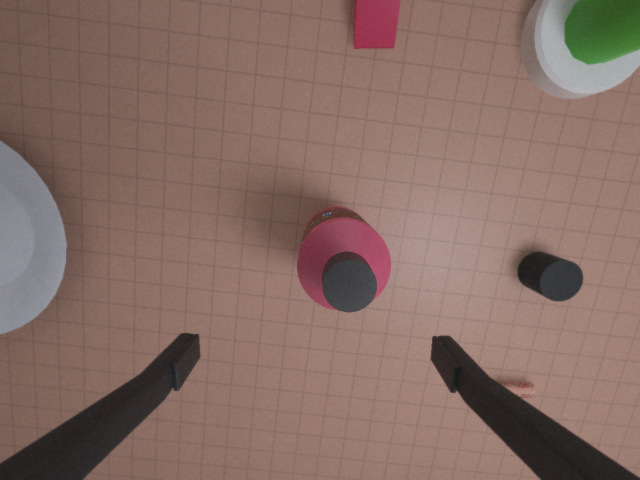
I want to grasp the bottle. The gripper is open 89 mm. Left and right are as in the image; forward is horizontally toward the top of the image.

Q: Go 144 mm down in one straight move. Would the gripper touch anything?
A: Yes.
